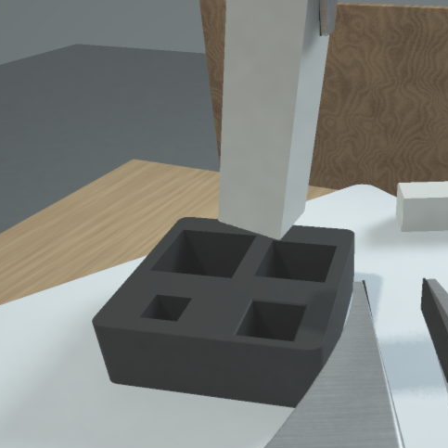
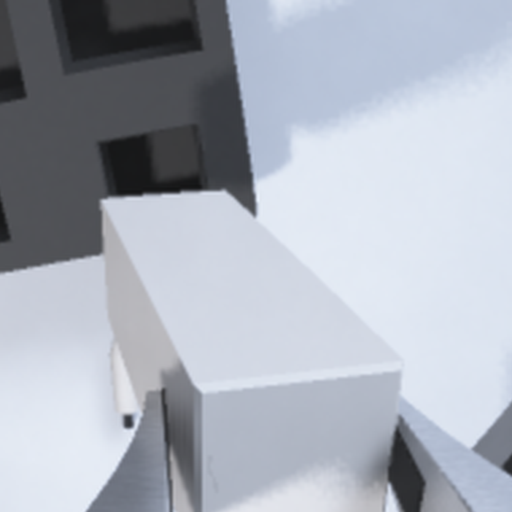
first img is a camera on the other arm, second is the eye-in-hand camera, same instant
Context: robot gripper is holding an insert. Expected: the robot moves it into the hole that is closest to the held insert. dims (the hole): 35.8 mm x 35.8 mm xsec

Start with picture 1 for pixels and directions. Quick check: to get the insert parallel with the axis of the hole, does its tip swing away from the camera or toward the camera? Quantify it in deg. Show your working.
If it were straight, the insert would be seen about 63° from end-on
It's seen about 60° from end-on
Its rear end leans 63 - 60 = 3° toward the camera, so its tip points away from the camera
Answer: toward, 3°
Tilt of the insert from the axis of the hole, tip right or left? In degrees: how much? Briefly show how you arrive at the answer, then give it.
Tip at (262, 217)
50 mm back along its center line: (270, 129)
If it were straight, that would be at (255, 127)
The difference has a component of 15.3 px right
At about 2.03 px/mm, that's 15.3 / 2.03 = 7.5 mm
Its rear end leans asin(7.5 / 50) = 9° that way, so its tip points left
Answer: left, 9°
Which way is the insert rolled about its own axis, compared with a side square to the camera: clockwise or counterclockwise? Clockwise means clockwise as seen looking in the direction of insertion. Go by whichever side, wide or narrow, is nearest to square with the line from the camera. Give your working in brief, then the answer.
Across its tip, its midline runs from (235, 209) to (290, 226)
Square to the camera, that would run from (231, 214) to (293, 220)
So it's rolled about 22° clockwise
Answer: clockwise
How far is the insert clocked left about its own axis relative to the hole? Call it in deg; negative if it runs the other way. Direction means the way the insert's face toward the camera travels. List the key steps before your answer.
Across its tip, its midline runs from (235, 209) to (290, 226)
Matched to the hole, that would run from (233, 210) to (292, 224)
So it's rolled about 8° left
Answer: +8
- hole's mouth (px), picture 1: (271, 318)
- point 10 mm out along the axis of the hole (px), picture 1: (270, 306)
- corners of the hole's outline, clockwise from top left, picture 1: (252, 299), (306, 304), (293, 340), (235, 333)
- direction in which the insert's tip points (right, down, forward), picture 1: [-0.14, 0.81, 0.57]
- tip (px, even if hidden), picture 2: (164, 252)
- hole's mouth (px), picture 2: (155, 181)
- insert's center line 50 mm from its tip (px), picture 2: (205, 317)
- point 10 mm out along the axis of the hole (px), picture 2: (156, 188)
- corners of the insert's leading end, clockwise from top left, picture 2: (104, 201), (220, 193), (220, 301), (110, 311)
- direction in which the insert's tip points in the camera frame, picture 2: [-0.18, -0.44, 0.88]
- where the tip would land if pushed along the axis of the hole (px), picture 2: (157, 188)
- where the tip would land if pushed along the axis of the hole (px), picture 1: (271, 321)
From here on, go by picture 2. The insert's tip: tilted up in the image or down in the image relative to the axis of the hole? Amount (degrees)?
down, 2°
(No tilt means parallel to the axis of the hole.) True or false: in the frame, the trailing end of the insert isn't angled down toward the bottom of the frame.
True
